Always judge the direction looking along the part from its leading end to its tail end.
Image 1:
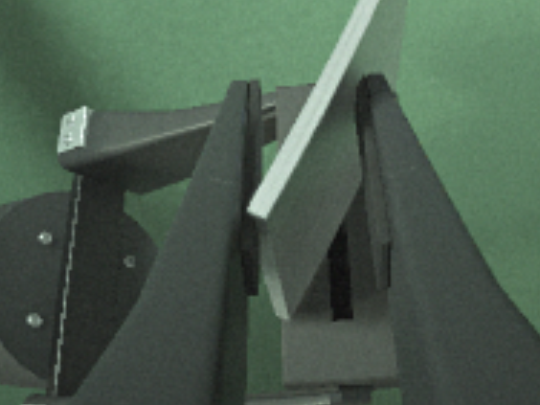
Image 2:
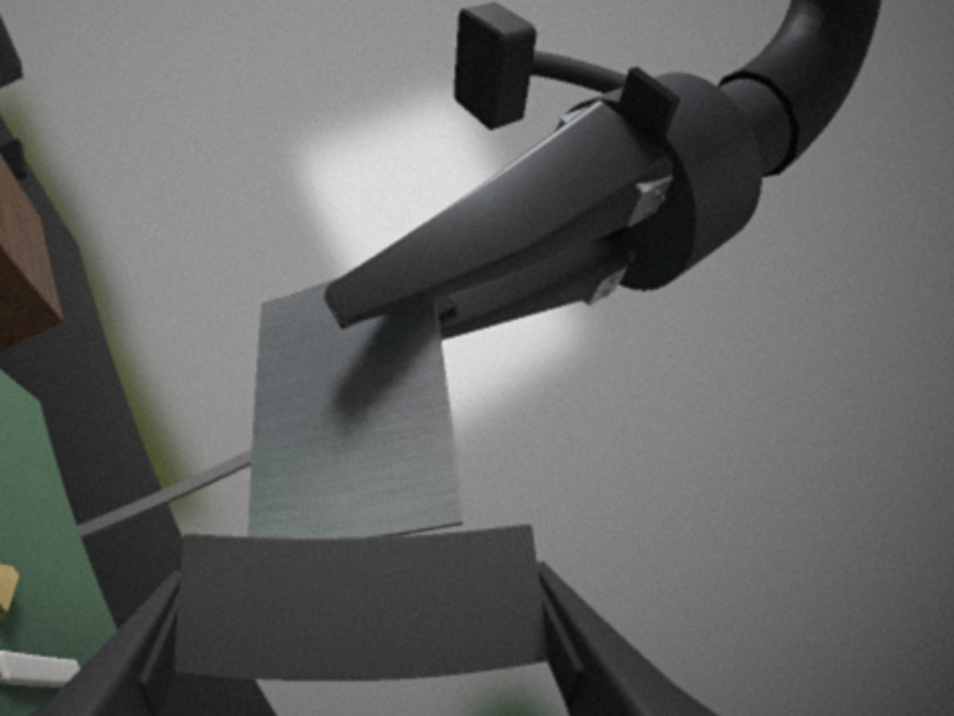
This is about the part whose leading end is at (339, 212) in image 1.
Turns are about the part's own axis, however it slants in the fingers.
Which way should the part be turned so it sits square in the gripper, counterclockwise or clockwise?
Clockwise
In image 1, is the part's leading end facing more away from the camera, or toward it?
Away
